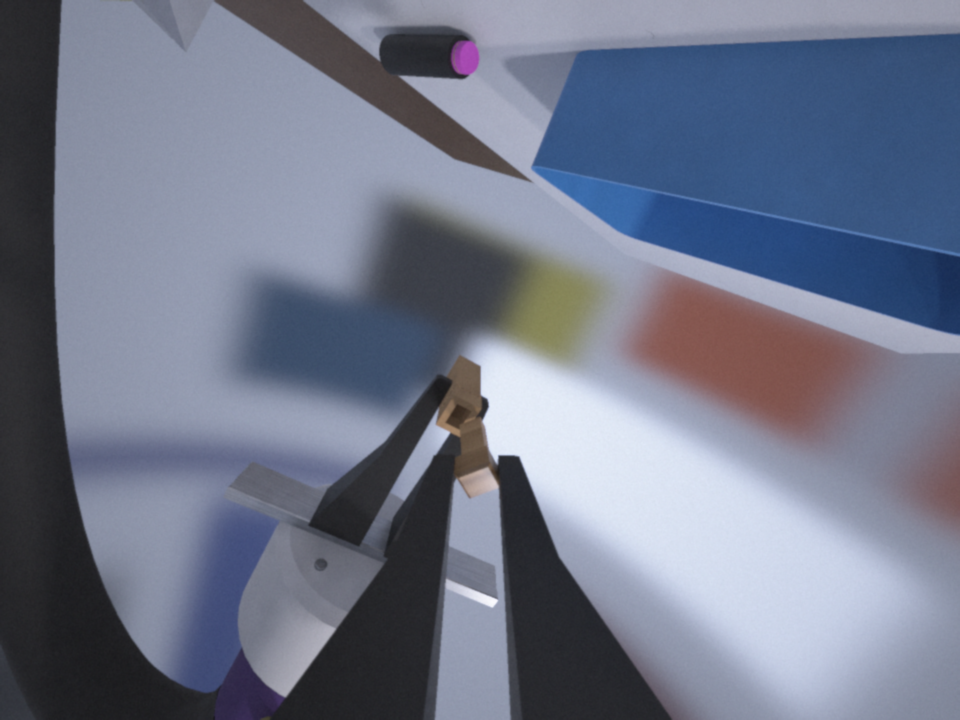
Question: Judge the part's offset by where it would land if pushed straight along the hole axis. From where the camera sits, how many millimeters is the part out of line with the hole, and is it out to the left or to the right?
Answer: 5.3 mm, to the right

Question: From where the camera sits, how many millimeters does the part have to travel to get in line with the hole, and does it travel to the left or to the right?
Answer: 5.3 mm, to the left

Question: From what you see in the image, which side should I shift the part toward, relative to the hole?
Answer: The left

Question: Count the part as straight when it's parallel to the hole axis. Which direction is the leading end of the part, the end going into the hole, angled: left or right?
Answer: left

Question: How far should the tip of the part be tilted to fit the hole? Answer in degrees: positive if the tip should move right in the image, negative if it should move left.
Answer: +6°

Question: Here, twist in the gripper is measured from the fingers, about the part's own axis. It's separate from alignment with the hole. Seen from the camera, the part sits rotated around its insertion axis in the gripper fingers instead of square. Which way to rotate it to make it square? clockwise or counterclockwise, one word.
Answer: clockwise

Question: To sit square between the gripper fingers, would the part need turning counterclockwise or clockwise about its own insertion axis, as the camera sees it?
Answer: Clockwise

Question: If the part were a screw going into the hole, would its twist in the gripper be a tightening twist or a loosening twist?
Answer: It would be a loosening twist of 23 degrees.

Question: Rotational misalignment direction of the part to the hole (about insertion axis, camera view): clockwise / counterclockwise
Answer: clockwise

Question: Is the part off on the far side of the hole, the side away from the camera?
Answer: Yes

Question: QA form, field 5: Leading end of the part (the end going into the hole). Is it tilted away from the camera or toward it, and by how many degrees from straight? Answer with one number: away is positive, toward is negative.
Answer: -6°

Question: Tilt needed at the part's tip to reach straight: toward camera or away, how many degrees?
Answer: Away, 6°

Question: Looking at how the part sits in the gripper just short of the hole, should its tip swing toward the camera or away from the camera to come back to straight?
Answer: Its tip should swing 6° away from the camera.
